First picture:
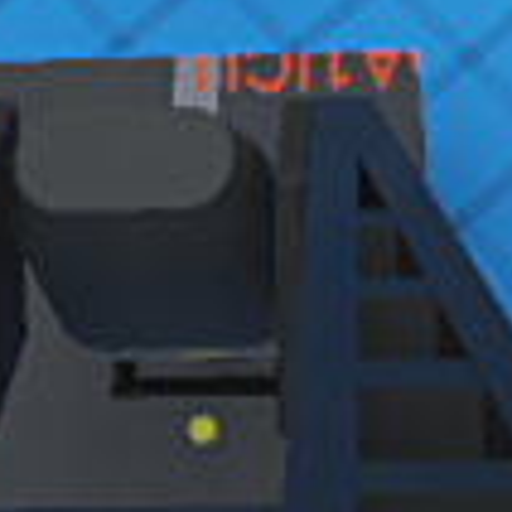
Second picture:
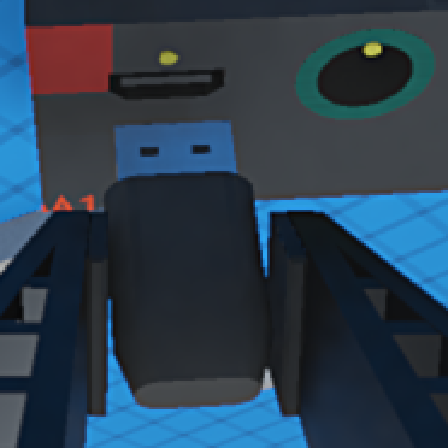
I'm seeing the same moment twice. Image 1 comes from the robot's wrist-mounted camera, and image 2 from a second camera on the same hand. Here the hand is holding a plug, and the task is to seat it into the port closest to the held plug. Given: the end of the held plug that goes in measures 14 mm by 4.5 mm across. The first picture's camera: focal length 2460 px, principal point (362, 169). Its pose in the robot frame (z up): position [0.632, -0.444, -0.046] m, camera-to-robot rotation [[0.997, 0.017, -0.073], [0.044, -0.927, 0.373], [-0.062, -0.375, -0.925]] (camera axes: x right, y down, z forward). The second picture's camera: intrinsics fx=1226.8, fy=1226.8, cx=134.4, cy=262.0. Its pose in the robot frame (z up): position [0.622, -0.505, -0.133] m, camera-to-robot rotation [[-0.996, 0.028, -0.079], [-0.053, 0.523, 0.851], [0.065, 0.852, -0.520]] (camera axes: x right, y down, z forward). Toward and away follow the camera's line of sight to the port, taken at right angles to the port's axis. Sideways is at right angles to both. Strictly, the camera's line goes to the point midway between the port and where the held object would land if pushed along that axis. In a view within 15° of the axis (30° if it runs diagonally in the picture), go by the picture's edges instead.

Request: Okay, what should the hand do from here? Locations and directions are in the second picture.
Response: It's lined up and straight, so slide it straight in.

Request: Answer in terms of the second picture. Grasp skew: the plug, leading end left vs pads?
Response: Yes
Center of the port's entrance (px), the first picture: (205, 364)
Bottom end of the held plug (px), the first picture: (193, 331)
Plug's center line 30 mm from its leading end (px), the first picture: (136, 187)
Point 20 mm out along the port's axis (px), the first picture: (171, 280)
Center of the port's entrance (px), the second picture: (166, 85)
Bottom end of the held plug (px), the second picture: (171, 133)
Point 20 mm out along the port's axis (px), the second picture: (180, 217)
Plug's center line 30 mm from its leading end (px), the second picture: (193, 350)
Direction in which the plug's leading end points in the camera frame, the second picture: [-0.07, -0.85, 0.52]
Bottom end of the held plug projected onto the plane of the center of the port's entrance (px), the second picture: (166, 86)
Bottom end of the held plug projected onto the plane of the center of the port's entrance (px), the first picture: (205, 361)
